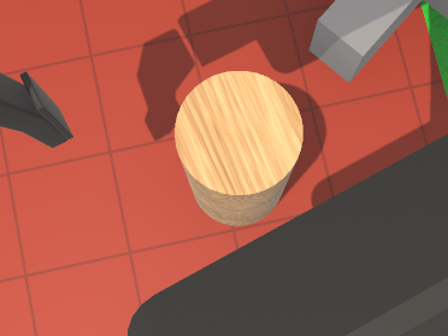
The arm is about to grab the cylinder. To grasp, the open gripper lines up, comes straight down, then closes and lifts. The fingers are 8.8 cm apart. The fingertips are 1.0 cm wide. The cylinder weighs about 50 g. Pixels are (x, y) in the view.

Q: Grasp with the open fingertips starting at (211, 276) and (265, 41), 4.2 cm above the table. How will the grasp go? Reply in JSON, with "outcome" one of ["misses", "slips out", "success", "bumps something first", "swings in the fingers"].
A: {"outcome": "success"}
